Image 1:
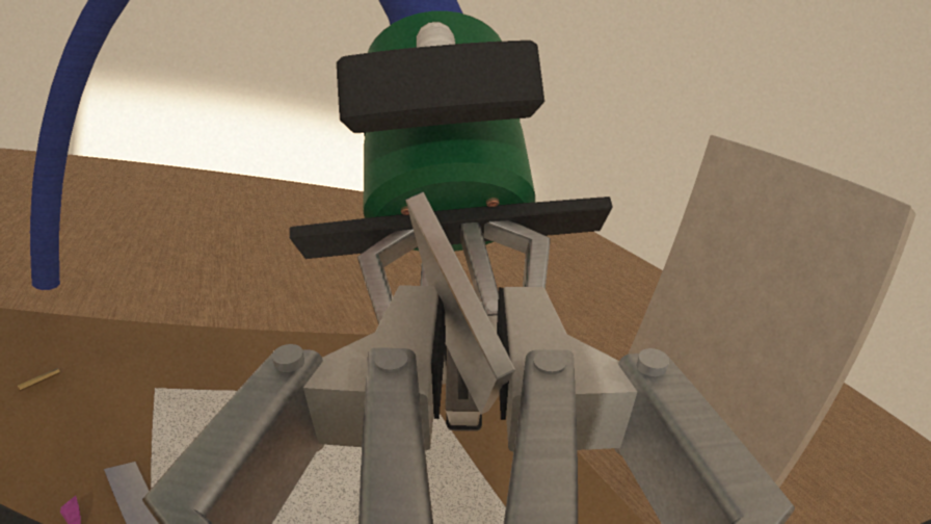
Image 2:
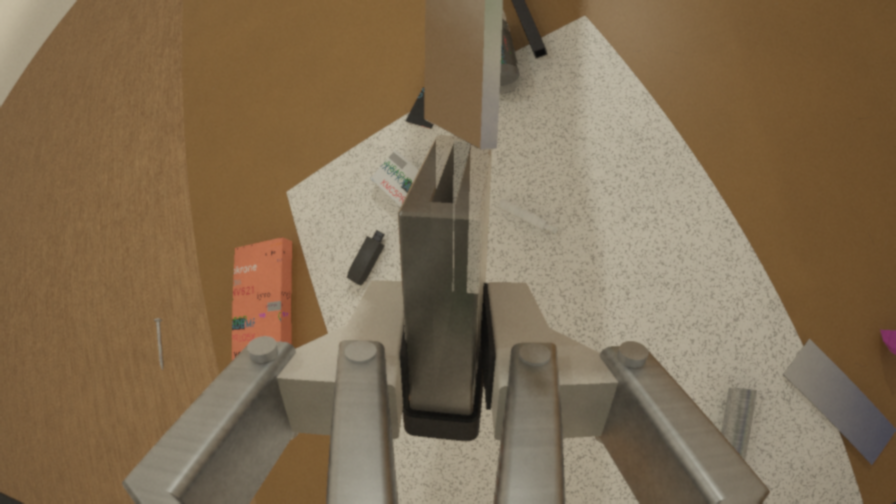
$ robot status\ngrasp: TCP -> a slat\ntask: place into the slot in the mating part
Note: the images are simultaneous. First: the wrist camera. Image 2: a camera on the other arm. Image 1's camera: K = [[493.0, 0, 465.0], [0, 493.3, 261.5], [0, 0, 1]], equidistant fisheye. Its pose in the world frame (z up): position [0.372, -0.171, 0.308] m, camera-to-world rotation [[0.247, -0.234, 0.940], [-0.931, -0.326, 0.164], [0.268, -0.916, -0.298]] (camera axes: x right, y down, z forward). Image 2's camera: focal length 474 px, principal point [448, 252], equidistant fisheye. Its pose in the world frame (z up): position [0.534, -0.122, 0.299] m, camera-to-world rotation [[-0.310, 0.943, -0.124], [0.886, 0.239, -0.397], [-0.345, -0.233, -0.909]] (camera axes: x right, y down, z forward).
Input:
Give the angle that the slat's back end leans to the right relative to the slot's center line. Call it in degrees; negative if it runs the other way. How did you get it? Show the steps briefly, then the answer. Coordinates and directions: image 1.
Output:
Tip at [465, 373]
50 mm back along its center line: [462, 343]
If it were straight, that would be at [463, 322]
The difference has a component of 0.7 px to the left
At about 4.71 px/mm, that's 0.7 / 4.71 = 0.1 mm
Its back end leans asin(0.1 / 50) = 0° that way
So: 0
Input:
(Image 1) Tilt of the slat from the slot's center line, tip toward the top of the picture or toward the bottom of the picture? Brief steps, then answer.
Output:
Tip at [465, 373]
50 mm back along its center line: [462, 343]
If it were straight, that would be at [463, 322]
The difference has a component of 20.6 px toward the bottom of the picture
At about 4.48 px/mm, that's 20.6 / 4.48 = 4.6 mm
Its back end leans asin(4.6 / 50) = 5° that way, so its tip points toward the top of the picture
So: Up
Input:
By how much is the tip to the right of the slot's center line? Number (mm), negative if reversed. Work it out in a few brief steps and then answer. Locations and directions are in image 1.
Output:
Tip at [465, 373], slot at [463, 356]
Gap along the axis ≈ 3.9 mm
Pushed straight in, it lands at [465, 376]
Its miss has a component of 1.3 px to the right
Scale that way ≈ 3.13 px/mm
Offset = 1.3 / 3.13 = 0.4 mm
So: 0.4
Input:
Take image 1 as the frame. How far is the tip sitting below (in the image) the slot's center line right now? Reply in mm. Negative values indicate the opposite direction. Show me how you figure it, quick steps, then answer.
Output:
Tip at [465, 373], slot at [463, 356]
Gap along the axis ≈ 3.9 mm
Pushed straight in, it lands at [465, 376]
Its miss has a component of 19.6 px toward the bottom of the picture
Scale that way ≈ 3.03 px/mm
Offset = 19.6 / 3.03 = 6.5 mm
So: 6.5
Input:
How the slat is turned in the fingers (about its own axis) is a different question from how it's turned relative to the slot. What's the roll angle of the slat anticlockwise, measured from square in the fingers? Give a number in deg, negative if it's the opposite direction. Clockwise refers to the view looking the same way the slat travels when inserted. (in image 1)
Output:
27
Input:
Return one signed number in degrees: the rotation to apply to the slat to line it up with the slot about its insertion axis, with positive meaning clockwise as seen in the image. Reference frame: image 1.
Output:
27
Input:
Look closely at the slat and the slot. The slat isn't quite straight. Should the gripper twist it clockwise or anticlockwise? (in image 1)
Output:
clockwise
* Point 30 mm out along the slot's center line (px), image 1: [462, 328]
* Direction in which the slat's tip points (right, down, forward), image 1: [0.01, 0.35, 0.94]
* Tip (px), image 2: [455, 132]
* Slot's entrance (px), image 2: [454, 166]
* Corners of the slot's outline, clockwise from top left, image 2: [454, 140], [470, 141], [454, 202], [431, 201]
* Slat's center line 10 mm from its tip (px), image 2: [456, 74]
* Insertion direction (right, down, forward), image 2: [0.00, 0.86, 0.51]
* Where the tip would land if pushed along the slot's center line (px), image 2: [455, 153]
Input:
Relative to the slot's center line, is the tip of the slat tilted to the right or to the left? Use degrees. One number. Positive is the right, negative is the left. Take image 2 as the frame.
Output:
-1
